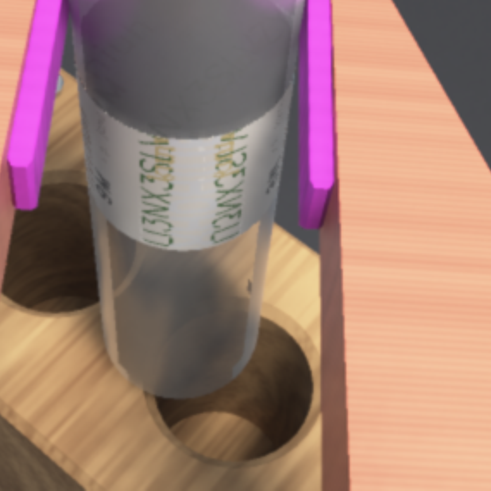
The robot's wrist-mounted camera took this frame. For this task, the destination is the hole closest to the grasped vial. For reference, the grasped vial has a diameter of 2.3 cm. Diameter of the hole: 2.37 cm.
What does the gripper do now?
Swing the grasped vial's rear end 2° farther from the camera, pivoting on its tip. Shift the grasped vial 9 mm right and 7 mm closer to the camera. Then push it straight in.
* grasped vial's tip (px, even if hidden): (181,327)
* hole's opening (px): (234,378)
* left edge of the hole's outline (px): (154,366)
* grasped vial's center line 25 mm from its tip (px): (182,244)
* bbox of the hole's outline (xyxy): [153, 305, 314, 457]
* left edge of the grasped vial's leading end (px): (112,319)
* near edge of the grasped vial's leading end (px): (170,393)
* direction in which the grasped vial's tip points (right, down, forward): [-0.07, 0.61, 0.79]
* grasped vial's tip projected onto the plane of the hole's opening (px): (180,329)
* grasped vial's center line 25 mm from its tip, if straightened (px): (190,239)
